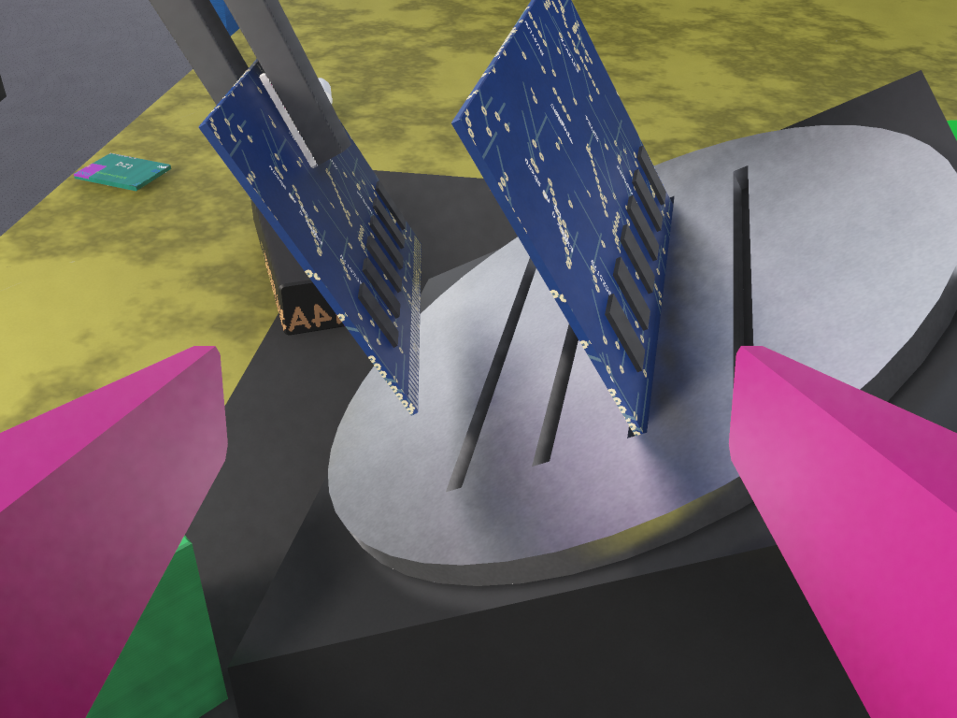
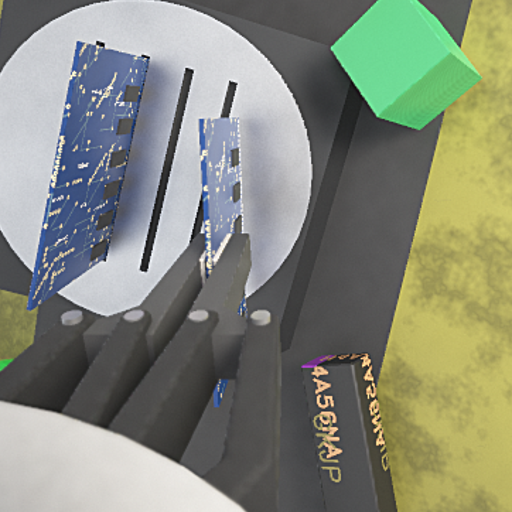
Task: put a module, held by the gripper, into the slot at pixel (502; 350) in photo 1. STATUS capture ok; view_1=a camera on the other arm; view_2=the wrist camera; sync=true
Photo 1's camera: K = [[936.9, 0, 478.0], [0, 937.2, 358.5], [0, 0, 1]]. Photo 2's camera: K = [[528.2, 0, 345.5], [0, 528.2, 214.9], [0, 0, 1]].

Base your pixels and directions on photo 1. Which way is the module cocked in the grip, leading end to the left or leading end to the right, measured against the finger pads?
Right

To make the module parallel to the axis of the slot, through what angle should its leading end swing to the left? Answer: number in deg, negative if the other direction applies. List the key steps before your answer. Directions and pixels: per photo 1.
Leading end at [417, 315]
50 mm back along its center line: [298, 143]
If it were straight, that would be at [300, 140]
The difference has a component of 2.8 px to the left
At about 4.46 px/mm, that's 2.8 / 4.46 = 0.6 mm
Its back end leans asin(0.6 / 50) = 1° that way, so its leading end points to the right
Final answer: 1

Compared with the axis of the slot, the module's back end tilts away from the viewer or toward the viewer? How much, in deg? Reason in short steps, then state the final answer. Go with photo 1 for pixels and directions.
If it were straight, the module would be seen about 70° from end-on
It's seen about 69° from end-on
Its back end leans 70 - 69 = 1° toward the viewer, so its leading end points away from the viewer
Final answer: Toward, 1°

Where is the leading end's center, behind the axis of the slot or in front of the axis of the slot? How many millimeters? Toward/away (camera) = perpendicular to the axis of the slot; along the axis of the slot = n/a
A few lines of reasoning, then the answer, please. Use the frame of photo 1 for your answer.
Photo 1: leading end at [417, 315], slot at [502, 350]
Photo 2: leading end at [241, 225], slot at [207, 185]
Let g be the gap along the axis, d the offset away from photo 1's camera, and s the offset to the right in photo 1
s ≈ -12.3 mm
In photo 1 it looks 18.5 mm out along the axis: 0.91 g + 0.41 d + 0.01 s = 18.5
In photo 2 it looks 22.5 mm across the axis (down is positive): 0.93 d - 0.37 s = 22.5
Solving: g = 11.8 mm, d = 19.3 mm
Final answer: Behind, 19.3 mm

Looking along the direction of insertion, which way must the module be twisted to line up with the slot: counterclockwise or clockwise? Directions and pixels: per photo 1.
clockwise

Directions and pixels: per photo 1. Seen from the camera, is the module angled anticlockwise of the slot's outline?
Yes
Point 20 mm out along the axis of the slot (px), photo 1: [458, 282]
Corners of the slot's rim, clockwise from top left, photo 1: [530, 255], [542, 250], [462, 486], [445, 491]
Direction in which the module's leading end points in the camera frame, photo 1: [0.50, 0.75, 0.43]
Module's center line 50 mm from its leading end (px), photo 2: [220, 255]
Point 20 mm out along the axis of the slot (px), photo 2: [197, 193]
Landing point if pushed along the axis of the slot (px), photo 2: [245, 219]
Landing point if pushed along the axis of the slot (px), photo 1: [442, 351]
